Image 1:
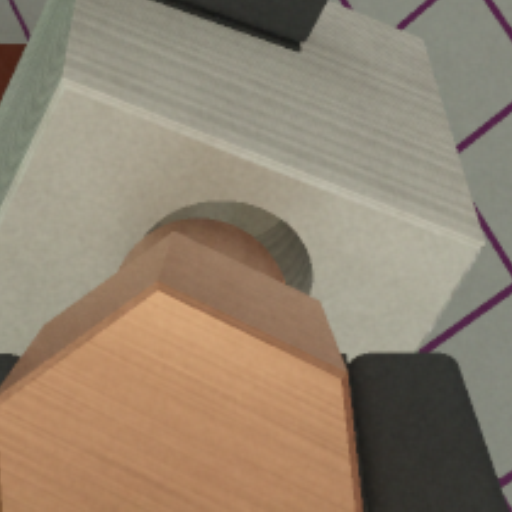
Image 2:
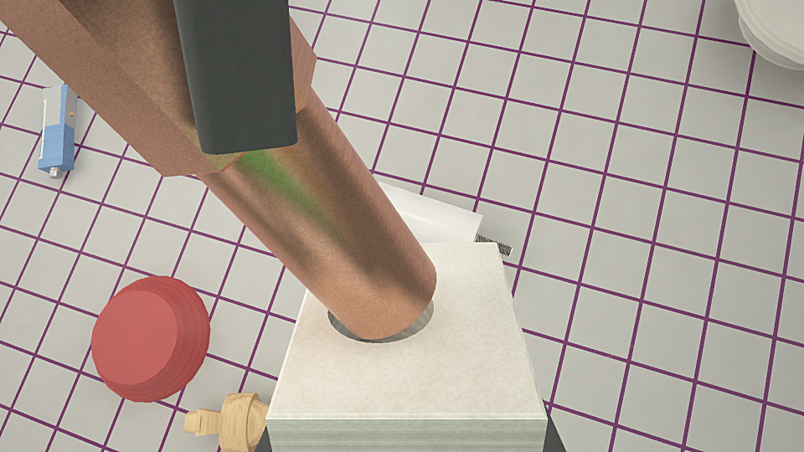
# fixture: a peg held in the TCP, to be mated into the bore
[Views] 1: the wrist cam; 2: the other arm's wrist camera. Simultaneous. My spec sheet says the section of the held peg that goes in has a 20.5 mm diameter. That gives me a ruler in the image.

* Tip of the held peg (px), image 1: (199, 311)
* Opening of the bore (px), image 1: (221, 277)
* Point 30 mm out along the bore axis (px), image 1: (226, 472)
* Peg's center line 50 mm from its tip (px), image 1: (186, 416)
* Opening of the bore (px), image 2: (380, 307)
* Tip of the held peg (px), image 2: (387, 292)
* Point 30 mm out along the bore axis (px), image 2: (373, 166)
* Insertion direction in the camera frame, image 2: [0.02, 0.88, 0.48]
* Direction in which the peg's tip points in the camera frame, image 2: [0.46, 0.66, 0.60]
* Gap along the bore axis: 5 mm
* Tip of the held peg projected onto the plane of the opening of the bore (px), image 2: (388, 313)
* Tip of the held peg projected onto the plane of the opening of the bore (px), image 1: (199, 282)
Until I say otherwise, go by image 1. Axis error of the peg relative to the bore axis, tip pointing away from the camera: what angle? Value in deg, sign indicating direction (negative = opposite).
29
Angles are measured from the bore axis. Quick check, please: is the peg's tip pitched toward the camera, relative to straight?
No
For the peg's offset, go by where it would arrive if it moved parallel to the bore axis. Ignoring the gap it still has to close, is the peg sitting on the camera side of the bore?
No
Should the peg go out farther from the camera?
No
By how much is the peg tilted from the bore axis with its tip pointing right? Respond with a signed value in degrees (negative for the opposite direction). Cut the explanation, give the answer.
1
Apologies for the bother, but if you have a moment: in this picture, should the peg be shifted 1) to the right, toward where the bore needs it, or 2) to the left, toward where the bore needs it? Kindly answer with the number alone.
1
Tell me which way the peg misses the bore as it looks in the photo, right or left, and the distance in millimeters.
Left, 3 millimeters
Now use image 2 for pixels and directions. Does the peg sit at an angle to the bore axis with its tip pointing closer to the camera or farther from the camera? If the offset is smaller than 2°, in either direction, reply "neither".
Farther
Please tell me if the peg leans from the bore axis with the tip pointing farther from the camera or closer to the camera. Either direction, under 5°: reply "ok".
Farther
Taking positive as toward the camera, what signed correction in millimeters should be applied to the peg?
-2 mm
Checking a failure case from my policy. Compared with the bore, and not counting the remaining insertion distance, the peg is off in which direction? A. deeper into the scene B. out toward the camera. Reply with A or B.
B
